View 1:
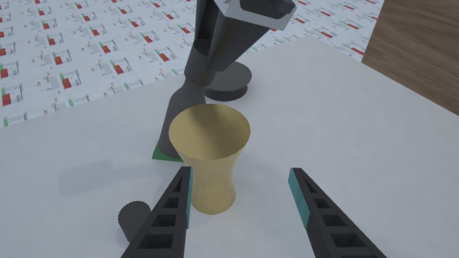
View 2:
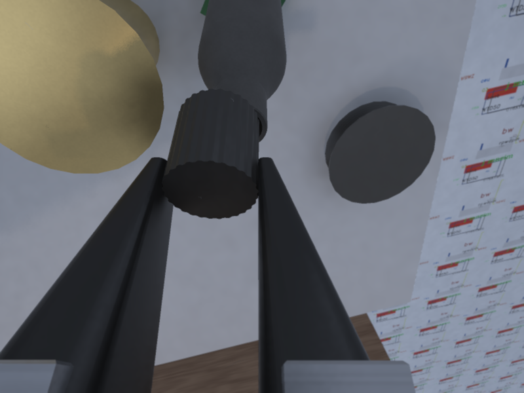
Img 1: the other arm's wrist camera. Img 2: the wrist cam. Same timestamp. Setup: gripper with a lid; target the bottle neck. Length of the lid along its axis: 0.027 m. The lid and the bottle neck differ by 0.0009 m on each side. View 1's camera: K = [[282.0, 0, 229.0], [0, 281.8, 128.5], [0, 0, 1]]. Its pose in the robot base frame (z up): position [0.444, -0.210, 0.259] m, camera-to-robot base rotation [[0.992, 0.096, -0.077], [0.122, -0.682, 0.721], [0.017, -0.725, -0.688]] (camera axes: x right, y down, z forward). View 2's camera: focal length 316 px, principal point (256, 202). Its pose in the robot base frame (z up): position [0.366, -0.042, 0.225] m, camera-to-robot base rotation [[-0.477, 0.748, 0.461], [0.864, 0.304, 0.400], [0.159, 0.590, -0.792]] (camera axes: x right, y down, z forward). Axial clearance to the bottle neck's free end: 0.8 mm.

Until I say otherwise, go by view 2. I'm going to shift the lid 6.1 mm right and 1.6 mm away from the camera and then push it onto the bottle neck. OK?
Yes. It's already straight, so go ahead.
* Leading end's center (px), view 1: (198, 76)
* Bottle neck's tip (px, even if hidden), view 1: (199, 72)
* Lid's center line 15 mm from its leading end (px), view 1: (204, 61)
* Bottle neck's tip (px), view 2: (238, 128)
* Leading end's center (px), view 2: (219, 123)
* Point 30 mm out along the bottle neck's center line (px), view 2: (234, 205)
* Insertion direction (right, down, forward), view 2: [0.00, -0.80, 0.60]
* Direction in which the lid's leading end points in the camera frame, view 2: [0.01, -0.81, 0.58]
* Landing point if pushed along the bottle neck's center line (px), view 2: (219, 121)
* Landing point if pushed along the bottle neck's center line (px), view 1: (198, 76)
